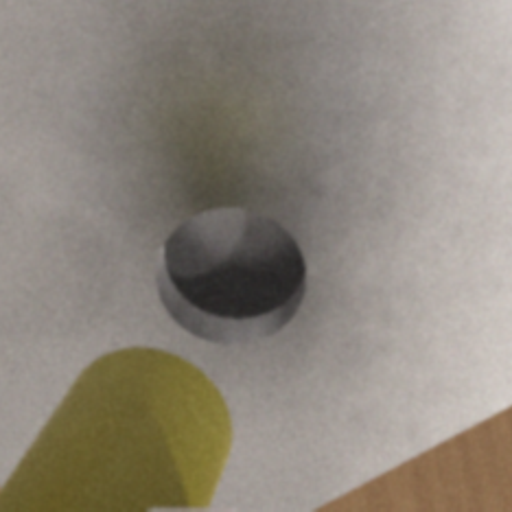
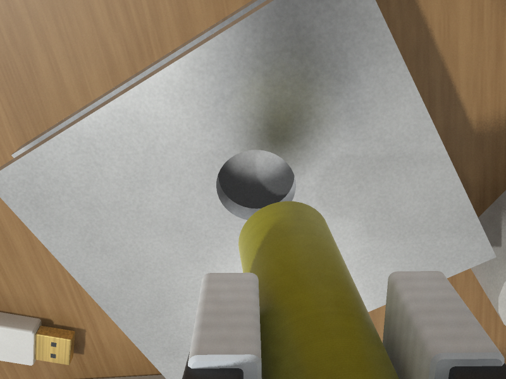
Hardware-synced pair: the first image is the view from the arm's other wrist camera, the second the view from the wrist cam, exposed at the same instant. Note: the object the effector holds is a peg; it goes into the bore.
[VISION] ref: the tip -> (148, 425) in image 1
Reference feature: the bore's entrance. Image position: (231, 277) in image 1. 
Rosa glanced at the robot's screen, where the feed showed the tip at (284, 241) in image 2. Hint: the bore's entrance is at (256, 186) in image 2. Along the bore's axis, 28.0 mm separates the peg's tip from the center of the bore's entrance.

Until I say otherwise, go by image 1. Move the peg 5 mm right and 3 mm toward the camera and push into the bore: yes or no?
No. Swing the peg's rear end 8.1° right, pivoting on its tip. Then make that move, and slide it straight in.
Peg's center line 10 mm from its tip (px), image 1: (115, 488)
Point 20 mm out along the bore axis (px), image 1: (212, 365)
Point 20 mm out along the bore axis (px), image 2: (255, 228)
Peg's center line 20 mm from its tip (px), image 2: (305, 307)
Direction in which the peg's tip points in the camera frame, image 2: [-0.12, -0.47, 0.87]
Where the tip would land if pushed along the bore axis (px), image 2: (279, 179)
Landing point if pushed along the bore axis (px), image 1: (187, 291)
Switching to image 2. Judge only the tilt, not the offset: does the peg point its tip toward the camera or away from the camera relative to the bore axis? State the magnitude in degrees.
1.6° toward
